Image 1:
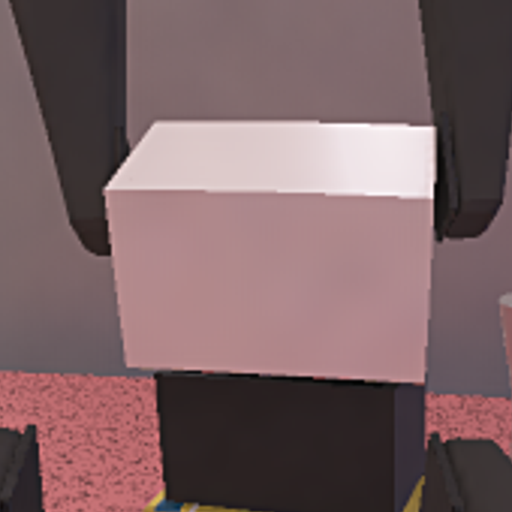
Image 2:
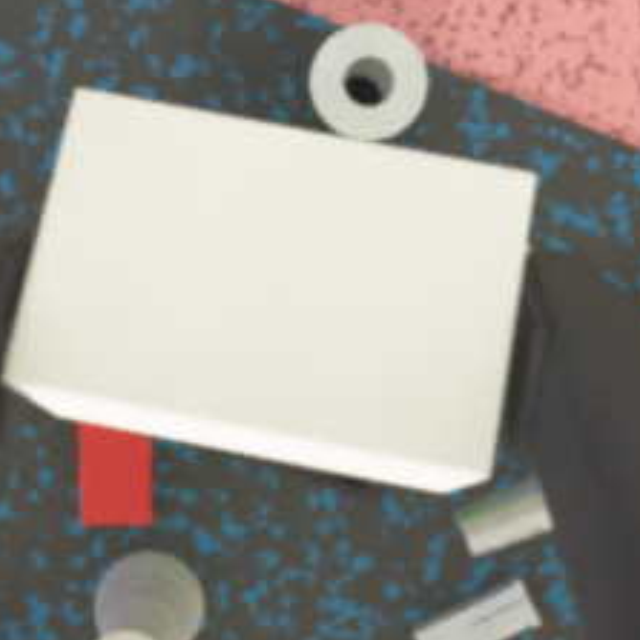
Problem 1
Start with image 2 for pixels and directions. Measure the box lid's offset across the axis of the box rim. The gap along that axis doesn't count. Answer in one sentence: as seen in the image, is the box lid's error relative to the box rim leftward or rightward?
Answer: Its error is rightward.

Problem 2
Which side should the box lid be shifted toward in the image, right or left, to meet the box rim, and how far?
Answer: Left, 1 mm

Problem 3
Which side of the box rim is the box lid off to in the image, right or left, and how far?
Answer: Right, 1 mm

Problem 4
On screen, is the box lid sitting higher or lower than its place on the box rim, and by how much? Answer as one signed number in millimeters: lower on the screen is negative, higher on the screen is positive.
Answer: +4 mm

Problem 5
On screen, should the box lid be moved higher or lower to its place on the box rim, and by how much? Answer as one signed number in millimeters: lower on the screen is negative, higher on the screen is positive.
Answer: -4 mm

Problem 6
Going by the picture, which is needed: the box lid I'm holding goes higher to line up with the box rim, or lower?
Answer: lower

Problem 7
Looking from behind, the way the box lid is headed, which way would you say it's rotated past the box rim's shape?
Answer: Counterclockwise.

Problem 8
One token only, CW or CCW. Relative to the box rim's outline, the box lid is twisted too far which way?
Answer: CCW

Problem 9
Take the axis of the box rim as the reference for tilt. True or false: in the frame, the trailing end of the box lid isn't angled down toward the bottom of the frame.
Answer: True

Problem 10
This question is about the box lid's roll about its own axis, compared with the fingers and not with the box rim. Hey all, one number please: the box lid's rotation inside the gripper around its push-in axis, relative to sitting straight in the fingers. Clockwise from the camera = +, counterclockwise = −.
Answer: 10°

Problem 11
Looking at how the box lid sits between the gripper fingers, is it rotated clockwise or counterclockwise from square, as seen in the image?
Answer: Clockwise
